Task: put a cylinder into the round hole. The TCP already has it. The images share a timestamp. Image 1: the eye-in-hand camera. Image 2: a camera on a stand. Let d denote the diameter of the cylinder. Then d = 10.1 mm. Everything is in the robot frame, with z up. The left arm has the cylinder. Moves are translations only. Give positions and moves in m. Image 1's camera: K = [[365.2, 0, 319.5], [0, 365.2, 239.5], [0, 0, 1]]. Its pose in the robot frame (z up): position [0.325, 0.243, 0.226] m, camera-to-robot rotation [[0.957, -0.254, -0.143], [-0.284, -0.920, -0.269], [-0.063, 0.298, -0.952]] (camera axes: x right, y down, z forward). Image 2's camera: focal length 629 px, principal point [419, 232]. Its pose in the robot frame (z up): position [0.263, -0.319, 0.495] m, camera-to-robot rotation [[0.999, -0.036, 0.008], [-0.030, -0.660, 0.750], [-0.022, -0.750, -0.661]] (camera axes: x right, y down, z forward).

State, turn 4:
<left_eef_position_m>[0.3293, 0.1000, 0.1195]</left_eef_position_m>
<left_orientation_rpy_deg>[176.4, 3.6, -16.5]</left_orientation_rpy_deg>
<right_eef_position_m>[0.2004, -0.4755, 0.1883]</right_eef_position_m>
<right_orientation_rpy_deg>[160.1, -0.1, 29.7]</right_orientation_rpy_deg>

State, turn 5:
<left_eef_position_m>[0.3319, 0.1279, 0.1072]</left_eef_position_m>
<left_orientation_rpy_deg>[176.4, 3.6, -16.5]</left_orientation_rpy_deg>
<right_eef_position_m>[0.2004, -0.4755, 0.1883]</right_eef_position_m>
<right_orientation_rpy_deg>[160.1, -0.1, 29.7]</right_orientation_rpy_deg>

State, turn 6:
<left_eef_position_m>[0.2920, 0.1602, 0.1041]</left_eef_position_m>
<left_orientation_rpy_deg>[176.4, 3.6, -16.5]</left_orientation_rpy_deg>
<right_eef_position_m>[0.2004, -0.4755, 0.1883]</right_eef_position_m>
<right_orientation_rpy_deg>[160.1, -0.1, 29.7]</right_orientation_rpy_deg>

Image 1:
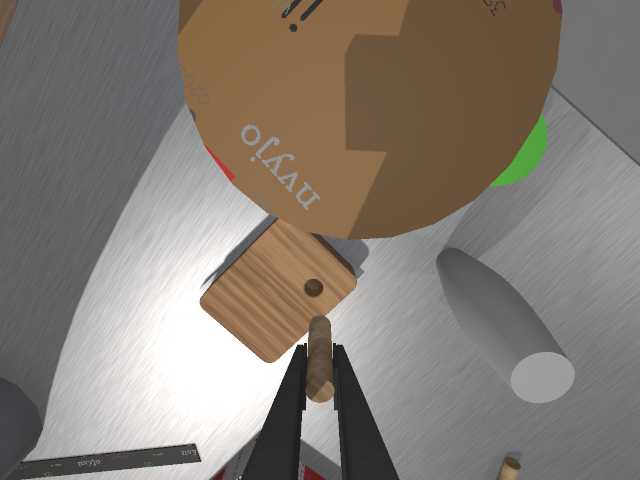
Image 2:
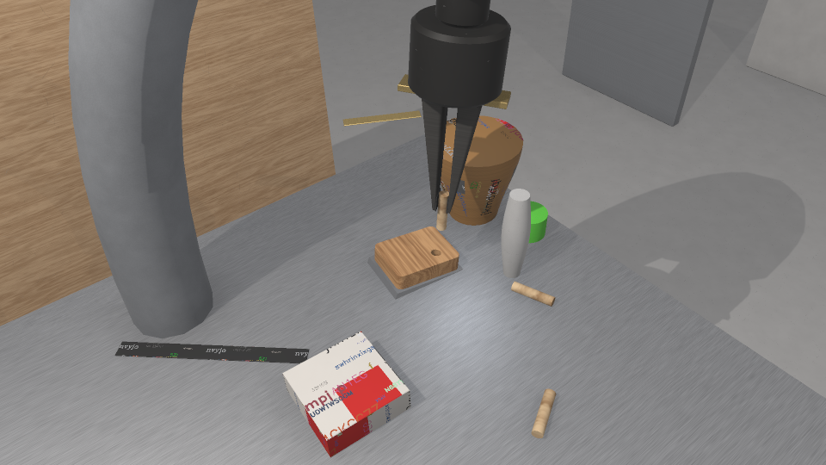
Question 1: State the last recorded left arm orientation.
[176.4, 3.6, -16.5]
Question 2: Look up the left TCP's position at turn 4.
[0.3293, 0.1000, 0.1195]
